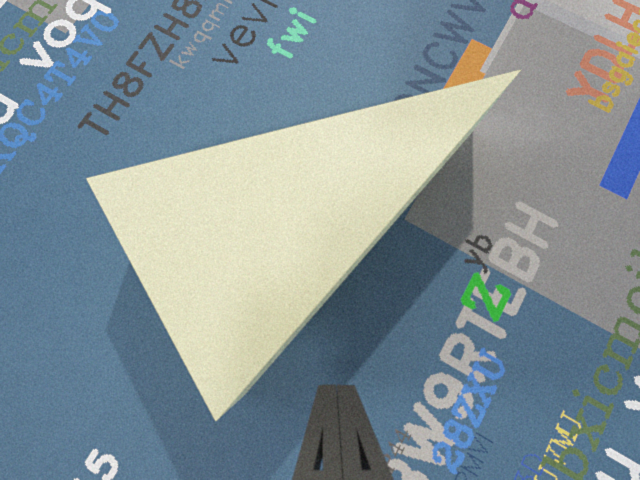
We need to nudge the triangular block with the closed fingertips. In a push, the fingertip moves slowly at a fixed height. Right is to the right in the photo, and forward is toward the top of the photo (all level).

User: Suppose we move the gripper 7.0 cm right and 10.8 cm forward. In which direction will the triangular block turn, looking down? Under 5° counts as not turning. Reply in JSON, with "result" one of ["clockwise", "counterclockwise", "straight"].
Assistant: {"result": "straight"}

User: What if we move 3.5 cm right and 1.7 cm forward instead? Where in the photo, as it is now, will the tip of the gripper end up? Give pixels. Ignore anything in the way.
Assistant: [477, 322]

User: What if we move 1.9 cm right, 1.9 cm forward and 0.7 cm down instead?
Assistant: [408, 315]

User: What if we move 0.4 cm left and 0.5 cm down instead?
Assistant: [318, 392]
